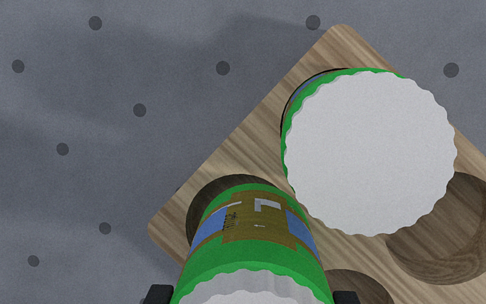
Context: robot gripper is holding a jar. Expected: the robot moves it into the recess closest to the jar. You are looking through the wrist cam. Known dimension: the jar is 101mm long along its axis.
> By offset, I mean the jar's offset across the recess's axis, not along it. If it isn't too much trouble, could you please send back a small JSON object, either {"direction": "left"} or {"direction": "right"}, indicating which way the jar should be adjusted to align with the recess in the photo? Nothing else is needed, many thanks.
{"direction": "left"}
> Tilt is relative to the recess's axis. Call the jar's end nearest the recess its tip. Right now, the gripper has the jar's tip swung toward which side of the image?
Left
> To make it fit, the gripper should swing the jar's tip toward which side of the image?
Right
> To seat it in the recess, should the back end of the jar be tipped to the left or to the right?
left
